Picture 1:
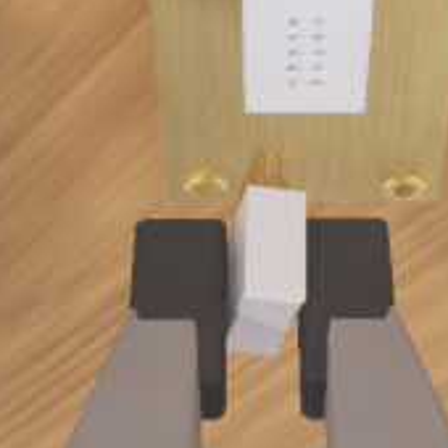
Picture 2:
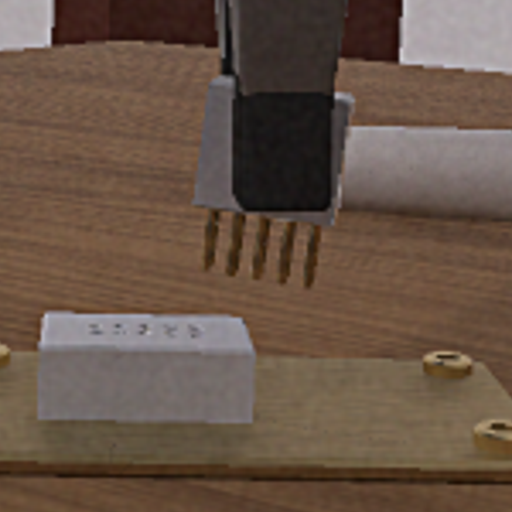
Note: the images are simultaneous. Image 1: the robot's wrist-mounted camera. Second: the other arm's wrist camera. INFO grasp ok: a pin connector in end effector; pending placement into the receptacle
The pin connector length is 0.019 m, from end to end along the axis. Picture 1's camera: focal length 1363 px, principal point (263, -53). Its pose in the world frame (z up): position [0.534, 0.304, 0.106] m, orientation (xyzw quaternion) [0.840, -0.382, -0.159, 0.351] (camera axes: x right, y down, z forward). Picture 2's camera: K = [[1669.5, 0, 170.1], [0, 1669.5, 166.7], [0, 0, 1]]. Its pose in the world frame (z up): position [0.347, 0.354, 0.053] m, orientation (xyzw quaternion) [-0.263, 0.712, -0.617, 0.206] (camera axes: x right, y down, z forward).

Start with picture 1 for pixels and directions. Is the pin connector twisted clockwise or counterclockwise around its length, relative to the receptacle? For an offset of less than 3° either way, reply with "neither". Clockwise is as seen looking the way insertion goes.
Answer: Clockwise

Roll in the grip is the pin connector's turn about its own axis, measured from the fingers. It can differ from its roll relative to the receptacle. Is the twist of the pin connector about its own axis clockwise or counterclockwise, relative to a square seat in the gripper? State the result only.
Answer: Clockwise

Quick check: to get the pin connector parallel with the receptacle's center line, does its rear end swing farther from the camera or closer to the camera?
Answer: Closer

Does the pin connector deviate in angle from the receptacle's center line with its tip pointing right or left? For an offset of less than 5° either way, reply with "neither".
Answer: neither

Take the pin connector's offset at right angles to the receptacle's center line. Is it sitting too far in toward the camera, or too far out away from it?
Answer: Too far out away from it
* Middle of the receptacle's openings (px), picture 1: (306, 54)
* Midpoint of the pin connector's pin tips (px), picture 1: (264, 164)
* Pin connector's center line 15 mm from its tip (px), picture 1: (261, 292)
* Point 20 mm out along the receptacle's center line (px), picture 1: (311, 211)
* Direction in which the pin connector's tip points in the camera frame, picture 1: [0.02, -0.77, 0.64]
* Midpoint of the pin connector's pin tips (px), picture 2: (257, 276)
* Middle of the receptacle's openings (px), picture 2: (145, 329)
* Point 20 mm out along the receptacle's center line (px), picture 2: (151, 135)
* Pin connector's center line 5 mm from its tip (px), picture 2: (263, 227)
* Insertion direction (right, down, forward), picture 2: [-0.03, 0.99, 0.15]
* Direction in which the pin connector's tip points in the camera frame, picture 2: [-0.12, 0.98, 0.17]
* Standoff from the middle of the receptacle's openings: 7 mm
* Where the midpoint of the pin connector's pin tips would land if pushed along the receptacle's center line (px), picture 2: (254, 343)
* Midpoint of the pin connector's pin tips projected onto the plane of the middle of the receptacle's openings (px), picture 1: (264, 115)

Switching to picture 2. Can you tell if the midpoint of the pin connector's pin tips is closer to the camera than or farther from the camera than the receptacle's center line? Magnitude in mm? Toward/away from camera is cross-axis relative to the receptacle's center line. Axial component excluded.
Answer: Closer, 4 mm
